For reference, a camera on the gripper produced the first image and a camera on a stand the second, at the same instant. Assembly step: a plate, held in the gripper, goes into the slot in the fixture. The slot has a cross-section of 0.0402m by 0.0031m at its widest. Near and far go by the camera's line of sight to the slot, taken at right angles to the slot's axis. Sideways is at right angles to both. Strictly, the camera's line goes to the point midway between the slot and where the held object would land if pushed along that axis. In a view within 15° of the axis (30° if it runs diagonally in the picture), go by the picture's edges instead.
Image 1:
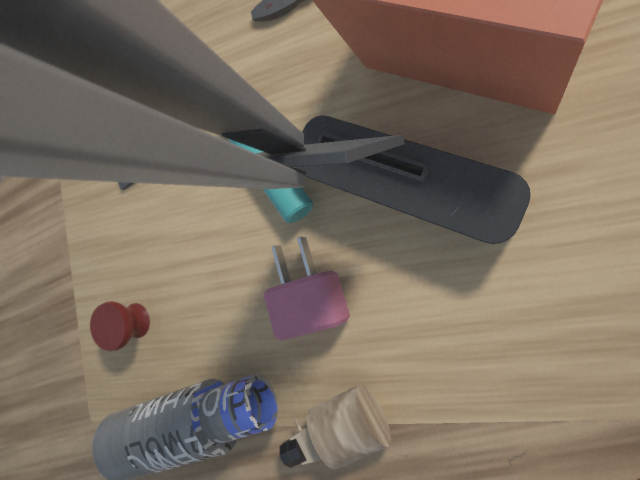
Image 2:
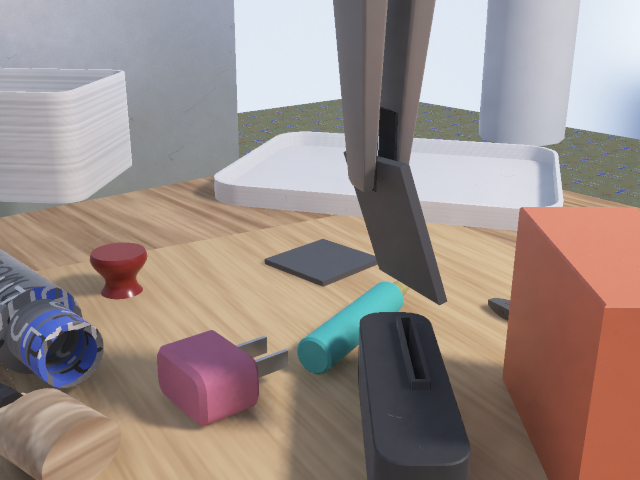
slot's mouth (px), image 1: (369, 154)
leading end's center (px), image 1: (344, 145)
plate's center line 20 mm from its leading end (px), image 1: (314, 152)
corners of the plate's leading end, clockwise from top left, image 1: (291, 146), (403, 134), (404, 144), (292, 154)
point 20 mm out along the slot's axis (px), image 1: (352, 143)
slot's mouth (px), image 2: (412, 345)
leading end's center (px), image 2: (410, 284)
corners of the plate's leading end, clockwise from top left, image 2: (379, 270), (386, 266), (447, 301), (439, 305)
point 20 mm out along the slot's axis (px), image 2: (415, 286)
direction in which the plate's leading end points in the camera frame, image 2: [0.30, 0.90, 0.32]
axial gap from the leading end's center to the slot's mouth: 19.6 mm
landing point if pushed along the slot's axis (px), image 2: (408, 341)
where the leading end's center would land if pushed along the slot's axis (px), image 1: (362, 155)
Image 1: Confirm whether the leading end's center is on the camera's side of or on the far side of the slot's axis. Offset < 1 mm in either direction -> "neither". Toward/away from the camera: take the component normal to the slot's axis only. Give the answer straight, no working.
far side
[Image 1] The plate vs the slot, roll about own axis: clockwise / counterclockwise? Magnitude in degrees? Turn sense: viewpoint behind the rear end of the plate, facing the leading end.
21° counterclockwise
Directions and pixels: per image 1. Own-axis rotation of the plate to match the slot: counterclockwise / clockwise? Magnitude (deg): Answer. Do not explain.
21° clockwise
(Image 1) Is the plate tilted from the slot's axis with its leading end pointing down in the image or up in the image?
up
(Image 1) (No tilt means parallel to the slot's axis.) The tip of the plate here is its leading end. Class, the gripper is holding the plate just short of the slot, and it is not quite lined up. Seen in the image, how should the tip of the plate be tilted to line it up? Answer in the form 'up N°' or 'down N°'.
down 17°
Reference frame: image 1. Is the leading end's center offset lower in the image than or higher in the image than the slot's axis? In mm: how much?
1.6 mm lower
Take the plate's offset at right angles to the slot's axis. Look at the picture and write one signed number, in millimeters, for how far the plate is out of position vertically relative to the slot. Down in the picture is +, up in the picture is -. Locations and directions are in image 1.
+1.6 mm
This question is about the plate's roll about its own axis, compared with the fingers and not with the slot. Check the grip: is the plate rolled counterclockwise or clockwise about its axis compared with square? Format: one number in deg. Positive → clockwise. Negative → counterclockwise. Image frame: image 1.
1
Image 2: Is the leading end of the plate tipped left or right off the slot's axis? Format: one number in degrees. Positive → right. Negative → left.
18
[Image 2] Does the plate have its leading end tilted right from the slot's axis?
yes
